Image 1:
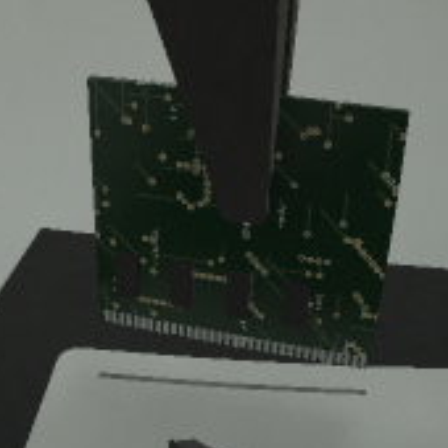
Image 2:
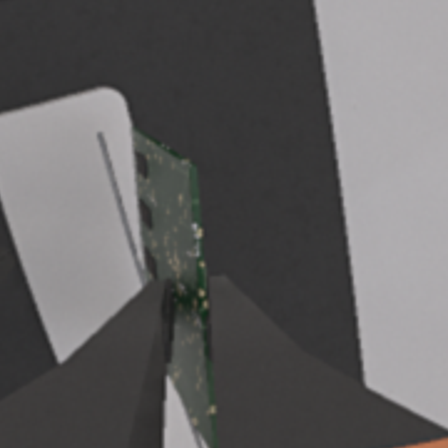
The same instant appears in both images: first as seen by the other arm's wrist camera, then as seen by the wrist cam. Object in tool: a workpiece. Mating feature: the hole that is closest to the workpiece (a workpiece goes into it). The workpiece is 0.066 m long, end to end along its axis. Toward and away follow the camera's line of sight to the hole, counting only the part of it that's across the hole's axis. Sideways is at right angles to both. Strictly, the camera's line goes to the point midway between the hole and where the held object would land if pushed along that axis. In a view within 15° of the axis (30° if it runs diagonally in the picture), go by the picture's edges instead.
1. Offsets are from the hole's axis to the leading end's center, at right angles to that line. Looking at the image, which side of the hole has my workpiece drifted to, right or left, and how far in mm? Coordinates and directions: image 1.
Left, 1 mm
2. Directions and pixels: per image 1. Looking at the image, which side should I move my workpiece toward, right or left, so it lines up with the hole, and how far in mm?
Right, 1 mm
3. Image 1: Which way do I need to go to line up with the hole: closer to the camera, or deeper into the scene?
Closer to the camera.
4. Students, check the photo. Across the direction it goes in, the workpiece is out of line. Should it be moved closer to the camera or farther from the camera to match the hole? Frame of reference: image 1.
Closer
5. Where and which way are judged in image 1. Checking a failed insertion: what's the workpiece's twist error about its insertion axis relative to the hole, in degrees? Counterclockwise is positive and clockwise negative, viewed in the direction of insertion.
-11°
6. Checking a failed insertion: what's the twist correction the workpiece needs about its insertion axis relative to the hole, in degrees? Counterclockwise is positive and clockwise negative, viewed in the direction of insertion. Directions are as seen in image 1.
11°
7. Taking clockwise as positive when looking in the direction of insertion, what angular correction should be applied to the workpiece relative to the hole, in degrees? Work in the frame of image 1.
-11°
